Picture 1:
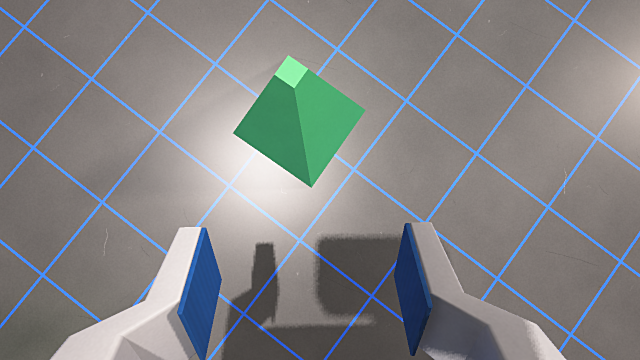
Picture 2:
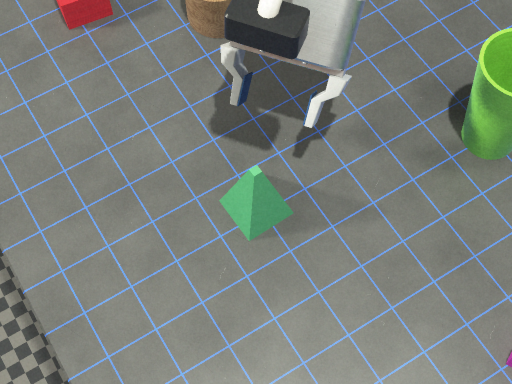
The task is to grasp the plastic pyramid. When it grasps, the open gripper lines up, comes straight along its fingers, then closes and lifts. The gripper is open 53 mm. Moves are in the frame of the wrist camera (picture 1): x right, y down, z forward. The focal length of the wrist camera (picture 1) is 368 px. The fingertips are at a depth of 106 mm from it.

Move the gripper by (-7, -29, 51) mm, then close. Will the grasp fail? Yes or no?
Yes

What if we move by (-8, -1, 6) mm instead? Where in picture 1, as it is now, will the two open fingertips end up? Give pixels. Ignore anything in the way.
(194, 247) and (368, 243)

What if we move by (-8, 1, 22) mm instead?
(209, 244) and (361, 241)

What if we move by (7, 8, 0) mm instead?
(239, 281) and (422, 277)

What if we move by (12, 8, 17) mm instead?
(264, 267) and (423, 263)

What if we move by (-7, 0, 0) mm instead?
(191, 254) and (375, 250)
